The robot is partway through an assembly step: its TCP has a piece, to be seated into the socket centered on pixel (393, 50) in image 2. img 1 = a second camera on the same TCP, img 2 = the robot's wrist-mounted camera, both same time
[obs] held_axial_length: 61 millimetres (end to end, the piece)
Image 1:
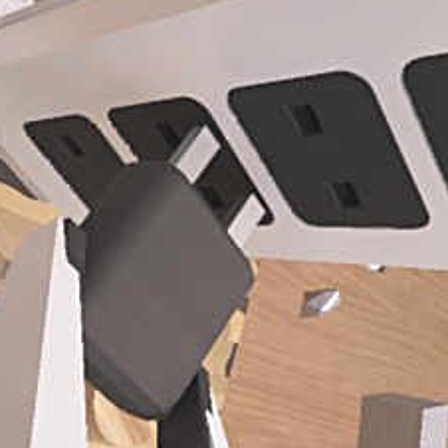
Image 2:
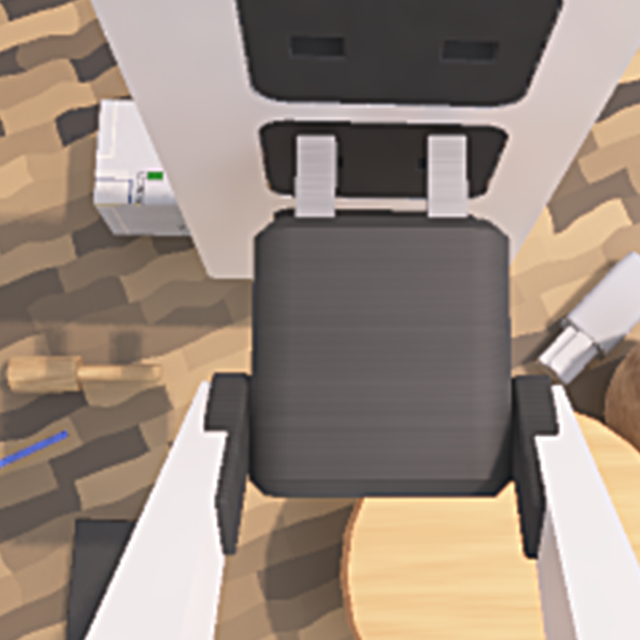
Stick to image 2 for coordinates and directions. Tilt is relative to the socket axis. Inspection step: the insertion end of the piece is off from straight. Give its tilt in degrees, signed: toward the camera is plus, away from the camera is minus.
3°

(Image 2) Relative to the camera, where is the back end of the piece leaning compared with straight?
Away from the camera

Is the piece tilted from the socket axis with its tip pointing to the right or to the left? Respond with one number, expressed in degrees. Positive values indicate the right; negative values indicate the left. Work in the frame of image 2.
0

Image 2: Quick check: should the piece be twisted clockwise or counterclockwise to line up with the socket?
clockwise

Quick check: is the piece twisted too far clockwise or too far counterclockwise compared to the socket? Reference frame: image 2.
counterclockwise

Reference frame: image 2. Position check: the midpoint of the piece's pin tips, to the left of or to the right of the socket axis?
left

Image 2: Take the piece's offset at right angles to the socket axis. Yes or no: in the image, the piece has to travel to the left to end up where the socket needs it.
No

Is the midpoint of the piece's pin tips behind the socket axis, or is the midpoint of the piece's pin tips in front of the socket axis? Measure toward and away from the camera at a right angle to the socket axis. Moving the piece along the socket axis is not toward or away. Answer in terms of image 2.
behind

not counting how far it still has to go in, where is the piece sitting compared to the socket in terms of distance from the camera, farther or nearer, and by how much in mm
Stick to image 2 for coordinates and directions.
farther, 24.9 mm
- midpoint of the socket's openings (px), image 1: [326, 159]
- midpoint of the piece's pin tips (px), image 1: [231, 169]
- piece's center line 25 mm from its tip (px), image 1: [176, 247]
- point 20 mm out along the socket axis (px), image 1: [284, 228]
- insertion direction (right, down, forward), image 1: [0.53, -0.78, 0.34]
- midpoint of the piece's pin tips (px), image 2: [381, 138]
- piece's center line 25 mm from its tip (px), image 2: [381, 282]
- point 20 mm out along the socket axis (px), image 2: [393, 181]
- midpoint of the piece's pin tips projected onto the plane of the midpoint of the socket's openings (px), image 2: [381, 127]
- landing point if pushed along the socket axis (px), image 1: [235, 163]

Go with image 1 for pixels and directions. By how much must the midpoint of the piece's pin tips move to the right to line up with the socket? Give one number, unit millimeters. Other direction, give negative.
16.9
